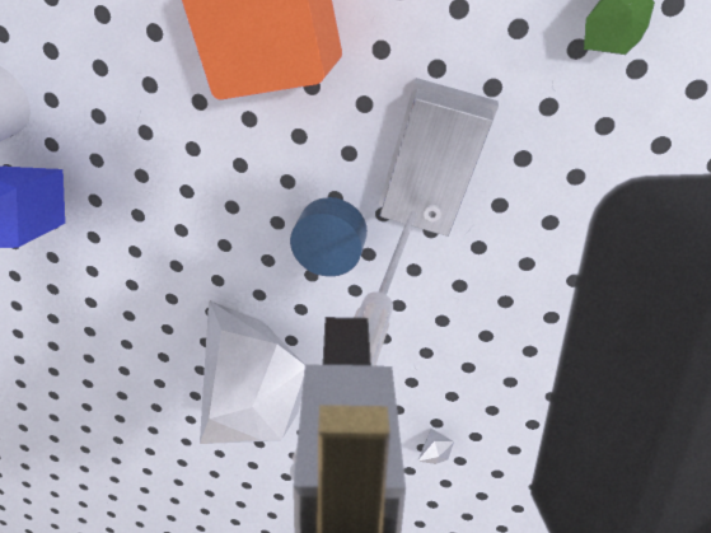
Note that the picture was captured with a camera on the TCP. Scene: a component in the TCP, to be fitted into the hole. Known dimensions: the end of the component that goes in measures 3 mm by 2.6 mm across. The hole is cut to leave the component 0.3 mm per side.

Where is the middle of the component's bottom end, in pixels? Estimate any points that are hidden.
(413, 213)
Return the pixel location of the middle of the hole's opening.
(431, 214)
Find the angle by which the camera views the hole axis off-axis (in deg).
28
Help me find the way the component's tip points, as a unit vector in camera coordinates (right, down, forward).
[0.26, -0.46, 0.85]
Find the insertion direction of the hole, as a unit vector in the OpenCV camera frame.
[0.19, -0.51, 0.84]
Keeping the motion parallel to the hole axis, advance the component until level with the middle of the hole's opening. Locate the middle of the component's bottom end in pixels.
(414, 210)
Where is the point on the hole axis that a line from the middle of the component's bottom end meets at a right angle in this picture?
(431, 217)
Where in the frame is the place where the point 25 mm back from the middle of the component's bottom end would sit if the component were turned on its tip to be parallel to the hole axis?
(408, 241)
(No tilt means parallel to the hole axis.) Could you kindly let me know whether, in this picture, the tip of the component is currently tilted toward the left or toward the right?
The tip is tilted toward the right.
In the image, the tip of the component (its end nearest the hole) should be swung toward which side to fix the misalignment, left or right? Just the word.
left
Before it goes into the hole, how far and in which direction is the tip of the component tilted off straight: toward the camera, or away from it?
3° away from the camera
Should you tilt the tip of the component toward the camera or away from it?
toward
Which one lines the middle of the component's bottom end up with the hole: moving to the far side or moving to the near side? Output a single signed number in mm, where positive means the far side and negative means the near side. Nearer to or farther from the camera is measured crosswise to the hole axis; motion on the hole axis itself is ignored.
0.9
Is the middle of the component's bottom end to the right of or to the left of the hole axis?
Left
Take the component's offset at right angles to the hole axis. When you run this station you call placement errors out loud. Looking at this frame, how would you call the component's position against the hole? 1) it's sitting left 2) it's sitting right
1
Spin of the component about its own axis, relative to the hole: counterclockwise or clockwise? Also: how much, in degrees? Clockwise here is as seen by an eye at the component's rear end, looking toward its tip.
Can't tell exactly from this view: somewhere between 28 degrees clockwise and 20 degrees counterclockwise. I'd look again from closer, or from another side.
